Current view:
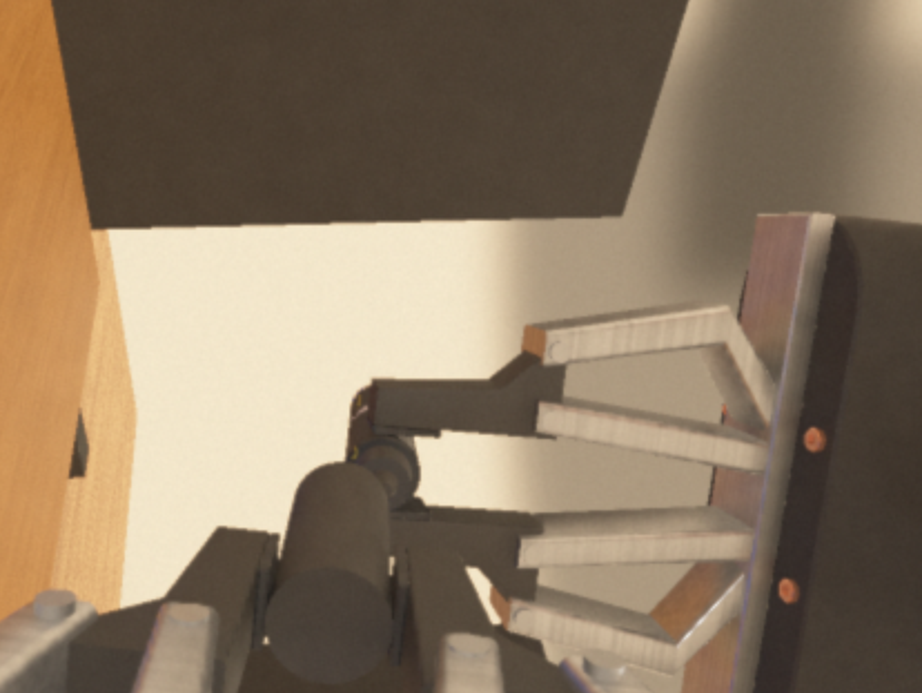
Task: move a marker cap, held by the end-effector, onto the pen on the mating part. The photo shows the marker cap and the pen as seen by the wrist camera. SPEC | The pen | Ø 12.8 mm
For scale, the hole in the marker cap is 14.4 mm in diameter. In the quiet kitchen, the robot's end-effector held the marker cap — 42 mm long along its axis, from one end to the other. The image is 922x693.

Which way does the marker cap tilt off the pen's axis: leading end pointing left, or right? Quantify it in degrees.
Right, 0.2°
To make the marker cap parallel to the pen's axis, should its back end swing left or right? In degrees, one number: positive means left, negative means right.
-0.2
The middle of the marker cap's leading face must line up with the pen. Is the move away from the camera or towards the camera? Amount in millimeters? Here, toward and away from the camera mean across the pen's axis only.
0 mm
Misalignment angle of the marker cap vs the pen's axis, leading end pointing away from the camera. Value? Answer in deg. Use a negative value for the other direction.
-5.4
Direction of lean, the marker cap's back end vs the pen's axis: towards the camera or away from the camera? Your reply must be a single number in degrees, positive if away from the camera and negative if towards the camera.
+5.4
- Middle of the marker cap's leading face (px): [340, 506]
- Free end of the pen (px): [383, 491]
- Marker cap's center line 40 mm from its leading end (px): [329, 620]
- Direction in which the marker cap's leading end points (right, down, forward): [0.04, -0.21, 0.98]
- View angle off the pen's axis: 16.8°
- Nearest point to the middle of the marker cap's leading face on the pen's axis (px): [384, 510]
